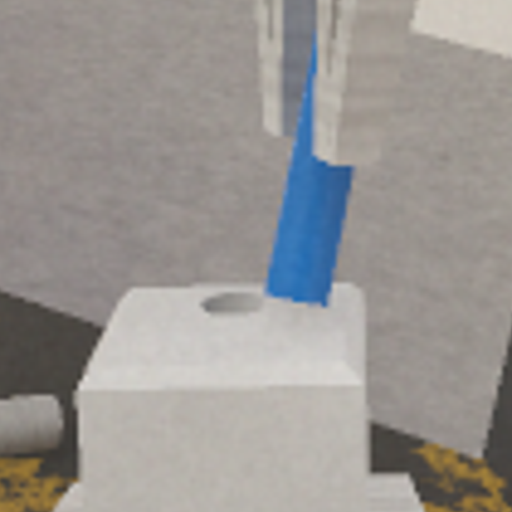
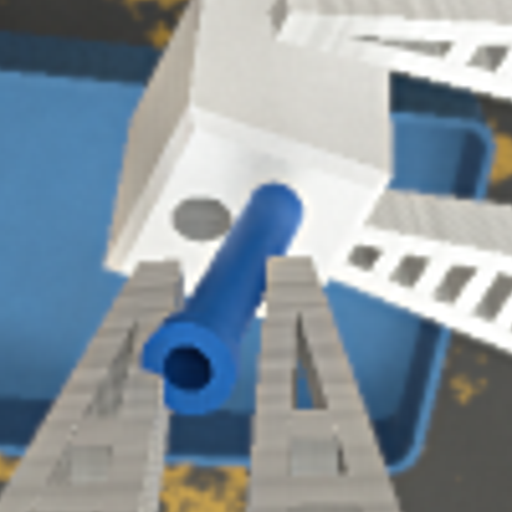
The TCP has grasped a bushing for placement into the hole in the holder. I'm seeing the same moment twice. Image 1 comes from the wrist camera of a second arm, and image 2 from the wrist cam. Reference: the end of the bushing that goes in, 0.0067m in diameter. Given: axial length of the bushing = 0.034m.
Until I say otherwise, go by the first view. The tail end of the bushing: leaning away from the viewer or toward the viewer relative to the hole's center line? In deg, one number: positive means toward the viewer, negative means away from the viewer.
-17

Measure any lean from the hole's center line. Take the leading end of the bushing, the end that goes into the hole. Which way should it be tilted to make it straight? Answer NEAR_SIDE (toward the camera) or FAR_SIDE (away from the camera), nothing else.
FAR_SIDE

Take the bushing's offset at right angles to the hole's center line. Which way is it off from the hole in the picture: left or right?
Right

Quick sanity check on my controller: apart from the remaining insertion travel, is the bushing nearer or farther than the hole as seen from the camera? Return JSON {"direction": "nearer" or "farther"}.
{"direction": "nearer"}
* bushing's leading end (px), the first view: [295, 300]
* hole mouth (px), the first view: [234, 303]
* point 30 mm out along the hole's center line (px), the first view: [223, 25]
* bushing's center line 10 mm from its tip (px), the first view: [314, 203]
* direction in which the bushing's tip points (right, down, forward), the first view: [-0.18, 0.97, -0.15]
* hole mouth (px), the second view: [201, 219]
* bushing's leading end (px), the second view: [275, 210]
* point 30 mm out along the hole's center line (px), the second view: [176, 440]
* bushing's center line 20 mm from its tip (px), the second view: [227, 296]
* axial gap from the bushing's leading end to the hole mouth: 2.6 mm
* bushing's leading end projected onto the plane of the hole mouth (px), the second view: [276, 194]
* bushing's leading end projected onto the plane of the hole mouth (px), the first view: [296, 324]

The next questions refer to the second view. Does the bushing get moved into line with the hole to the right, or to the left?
left

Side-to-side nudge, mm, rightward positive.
-8.3 mm

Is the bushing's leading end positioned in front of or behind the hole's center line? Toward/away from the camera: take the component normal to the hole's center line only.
in front

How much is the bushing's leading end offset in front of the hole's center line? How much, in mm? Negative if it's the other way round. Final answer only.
4.5
